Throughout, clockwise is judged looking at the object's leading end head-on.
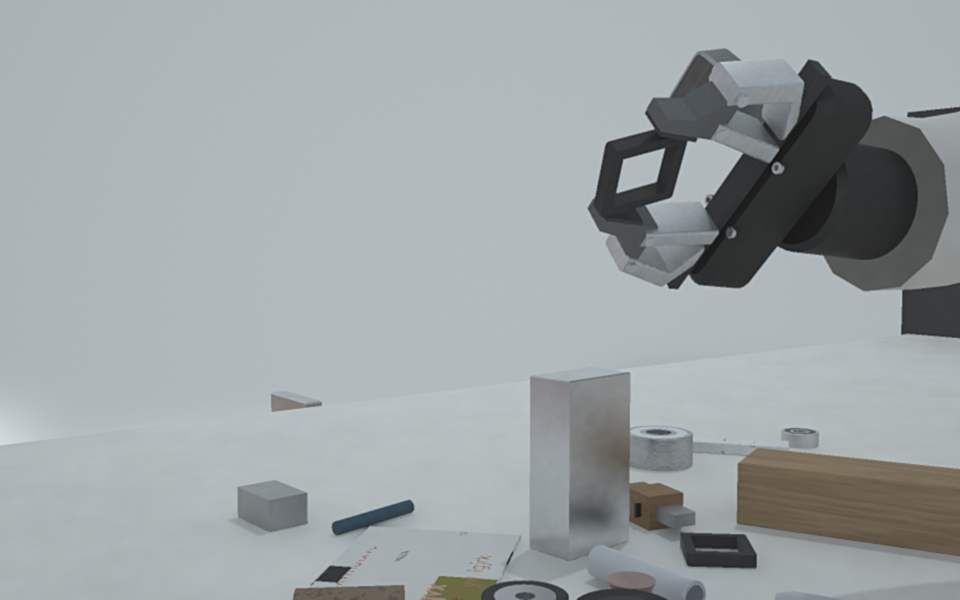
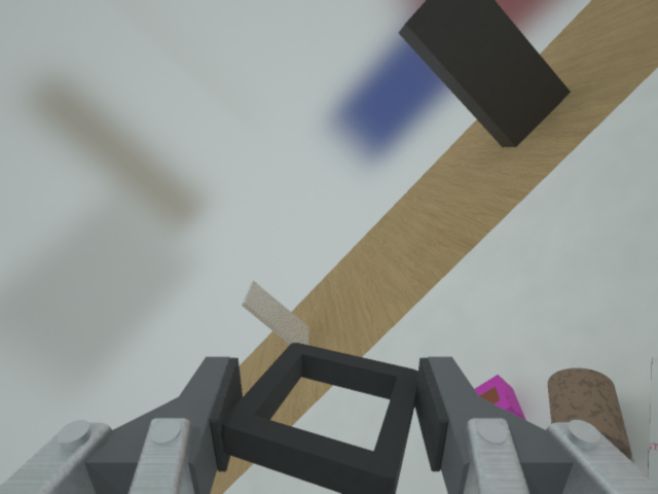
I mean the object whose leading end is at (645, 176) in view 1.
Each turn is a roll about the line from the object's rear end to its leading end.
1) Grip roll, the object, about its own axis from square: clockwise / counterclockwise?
Counterclockwise
